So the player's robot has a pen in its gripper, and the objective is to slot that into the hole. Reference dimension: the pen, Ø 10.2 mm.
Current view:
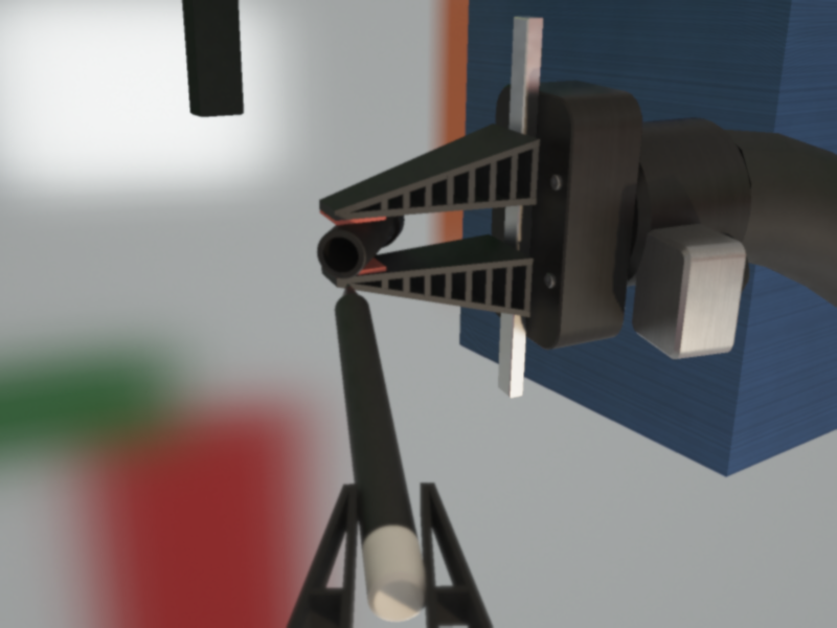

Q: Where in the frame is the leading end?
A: [348, 285]
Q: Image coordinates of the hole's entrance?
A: [340, 254]
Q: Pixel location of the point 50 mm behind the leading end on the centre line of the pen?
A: [359, 354]
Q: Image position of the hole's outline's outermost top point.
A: [340, 236]
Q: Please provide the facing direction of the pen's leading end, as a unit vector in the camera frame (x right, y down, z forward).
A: [-0.13, -0.39, 0.91]
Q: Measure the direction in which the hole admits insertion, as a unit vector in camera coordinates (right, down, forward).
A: [0.23, -0.36, 0.90]
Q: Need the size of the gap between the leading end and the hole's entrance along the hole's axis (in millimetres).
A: 1.8 mm
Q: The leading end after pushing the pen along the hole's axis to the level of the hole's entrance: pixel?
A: [349, 283]
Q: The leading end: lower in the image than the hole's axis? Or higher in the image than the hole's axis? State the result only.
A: lower
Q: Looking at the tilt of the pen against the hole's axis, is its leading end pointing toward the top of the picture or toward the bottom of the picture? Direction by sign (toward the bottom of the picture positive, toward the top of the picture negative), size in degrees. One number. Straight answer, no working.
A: -1
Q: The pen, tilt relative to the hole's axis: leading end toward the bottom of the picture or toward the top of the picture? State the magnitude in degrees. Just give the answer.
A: up, 1°
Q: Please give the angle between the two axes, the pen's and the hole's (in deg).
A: 21°
